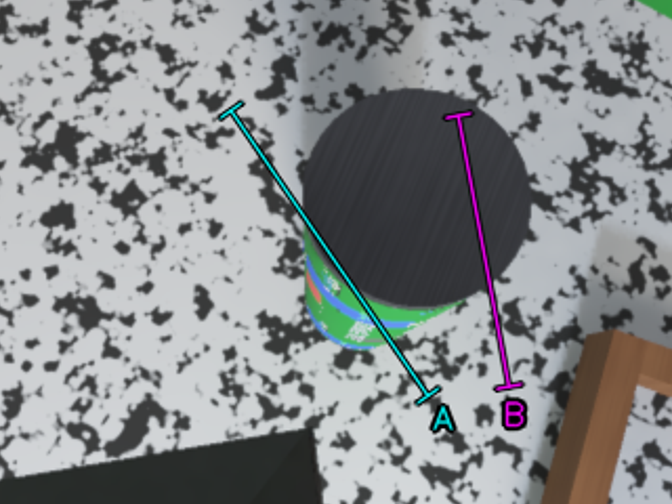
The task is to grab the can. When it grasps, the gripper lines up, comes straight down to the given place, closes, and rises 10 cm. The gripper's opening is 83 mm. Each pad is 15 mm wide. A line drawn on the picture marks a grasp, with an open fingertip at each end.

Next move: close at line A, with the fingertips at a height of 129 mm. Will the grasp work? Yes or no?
No
